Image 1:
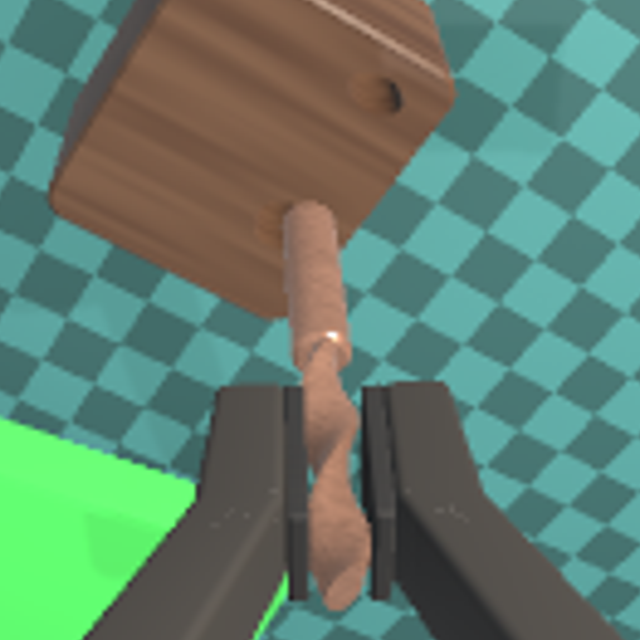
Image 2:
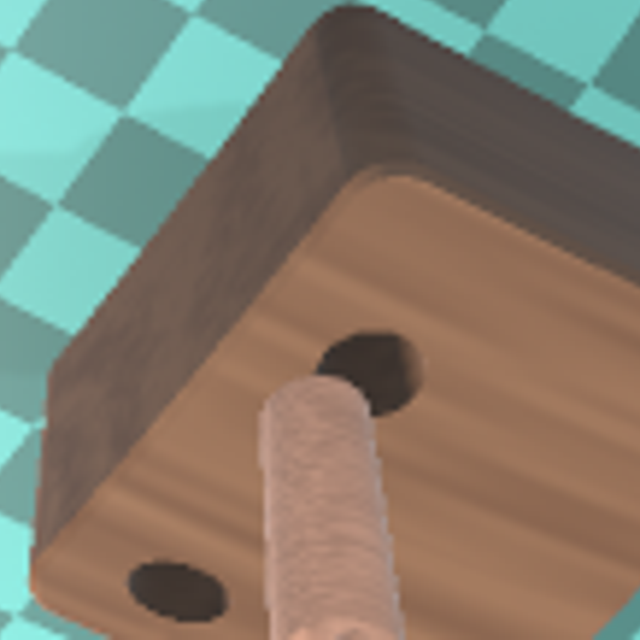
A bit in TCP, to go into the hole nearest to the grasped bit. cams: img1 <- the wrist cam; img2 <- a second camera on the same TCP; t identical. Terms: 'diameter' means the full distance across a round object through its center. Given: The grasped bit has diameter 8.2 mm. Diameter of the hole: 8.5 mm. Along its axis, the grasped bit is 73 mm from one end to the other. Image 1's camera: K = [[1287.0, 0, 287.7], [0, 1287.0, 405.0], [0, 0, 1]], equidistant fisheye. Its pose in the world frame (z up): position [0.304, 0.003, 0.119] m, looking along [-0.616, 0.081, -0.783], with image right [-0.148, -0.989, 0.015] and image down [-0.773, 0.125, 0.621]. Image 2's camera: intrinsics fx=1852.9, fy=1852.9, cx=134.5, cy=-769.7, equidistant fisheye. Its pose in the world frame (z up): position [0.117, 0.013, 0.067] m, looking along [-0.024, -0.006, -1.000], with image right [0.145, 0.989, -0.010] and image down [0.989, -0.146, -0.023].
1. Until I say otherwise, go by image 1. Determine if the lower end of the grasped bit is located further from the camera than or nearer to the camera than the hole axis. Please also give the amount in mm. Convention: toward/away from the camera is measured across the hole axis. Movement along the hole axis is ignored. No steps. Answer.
Nearer, 1.8 mm

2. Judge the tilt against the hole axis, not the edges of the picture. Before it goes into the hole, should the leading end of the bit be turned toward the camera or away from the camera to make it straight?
away

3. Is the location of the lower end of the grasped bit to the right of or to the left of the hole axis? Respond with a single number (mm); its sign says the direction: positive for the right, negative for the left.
4.4

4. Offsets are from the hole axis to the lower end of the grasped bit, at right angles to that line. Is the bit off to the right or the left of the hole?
It's off to the right.
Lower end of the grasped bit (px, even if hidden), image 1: (308, 221)
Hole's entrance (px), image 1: (280, 225)
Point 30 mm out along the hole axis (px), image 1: (282, 335)
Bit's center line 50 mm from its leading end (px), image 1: (330, 446)
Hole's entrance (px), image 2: (370, 374)
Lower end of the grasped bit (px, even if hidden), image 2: (315, 414)
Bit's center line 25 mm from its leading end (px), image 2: (333, 603)
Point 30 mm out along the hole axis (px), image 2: (419, 621)
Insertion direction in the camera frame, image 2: [0.01, 0.02, 1.00]
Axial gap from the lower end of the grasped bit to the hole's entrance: 2.4 mm
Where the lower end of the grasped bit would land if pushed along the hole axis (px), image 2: (312, 397)
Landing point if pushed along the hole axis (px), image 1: (307, 214)
